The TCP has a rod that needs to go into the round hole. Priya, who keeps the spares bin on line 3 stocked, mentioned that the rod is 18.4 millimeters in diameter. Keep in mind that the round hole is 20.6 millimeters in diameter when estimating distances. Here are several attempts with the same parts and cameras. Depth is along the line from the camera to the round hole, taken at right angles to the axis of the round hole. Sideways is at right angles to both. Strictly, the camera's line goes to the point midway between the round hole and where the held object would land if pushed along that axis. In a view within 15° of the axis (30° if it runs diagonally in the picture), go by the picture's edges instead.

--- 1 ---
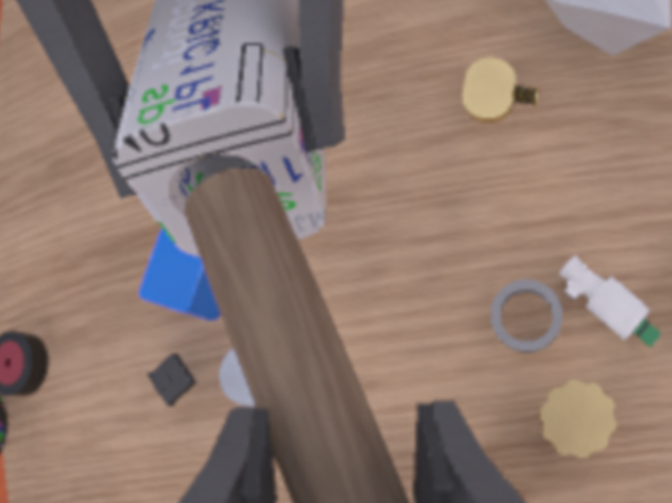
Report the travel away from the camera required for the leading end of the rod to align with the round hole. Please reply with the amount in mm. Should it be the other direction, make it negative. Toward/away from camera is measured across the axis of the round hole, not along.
12.3
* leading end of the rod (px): [226, 193]

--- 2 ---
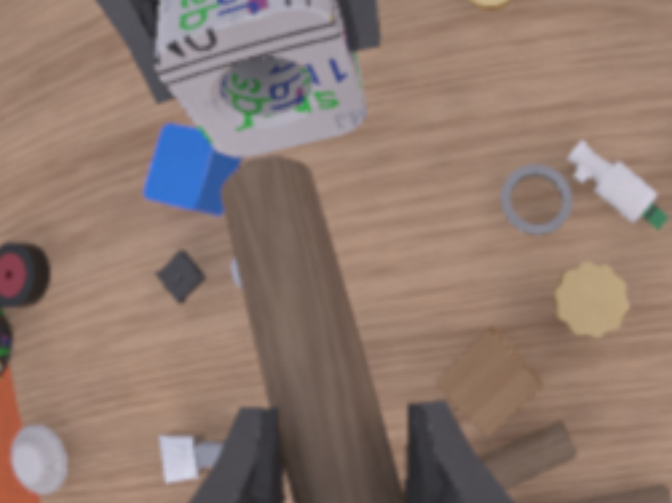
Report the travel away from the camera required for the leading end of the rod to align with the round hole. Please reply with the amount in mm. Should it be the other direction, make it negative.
3.6
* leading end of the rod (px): [265, 180]

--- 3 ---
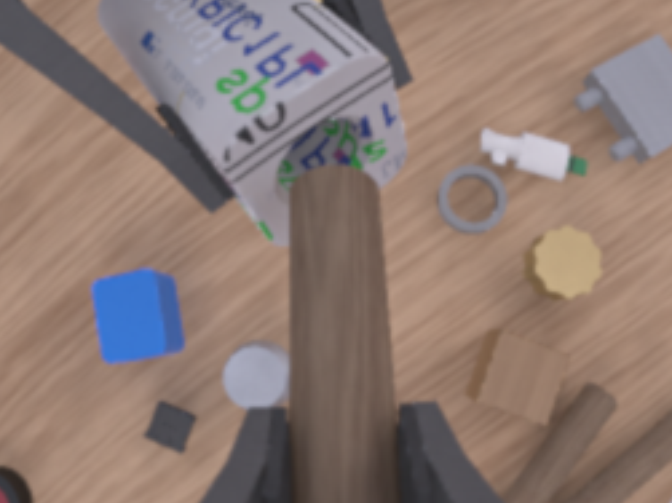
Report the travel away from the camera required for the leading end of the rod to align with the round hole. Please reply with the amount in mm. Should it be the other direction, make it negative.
-0.9
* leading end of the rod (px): [333, 188]

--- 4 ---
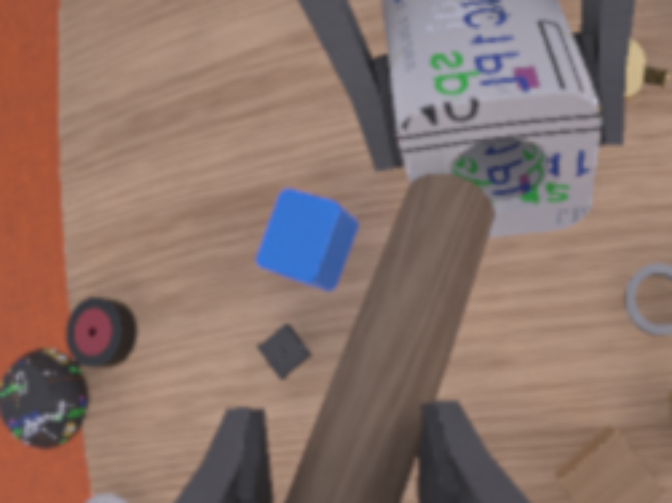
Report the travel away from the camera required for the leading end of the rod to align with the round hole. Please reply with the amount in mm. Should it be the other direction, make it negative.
-0.7
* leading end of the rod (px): [452, 199]

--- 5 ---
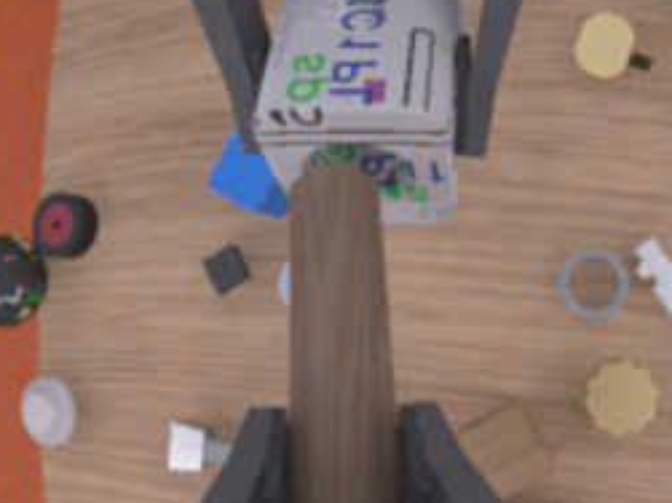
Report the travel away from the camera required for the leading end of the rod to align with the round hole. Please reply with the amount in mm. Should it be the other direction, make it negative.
2.4
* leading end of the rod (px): [333, 188]
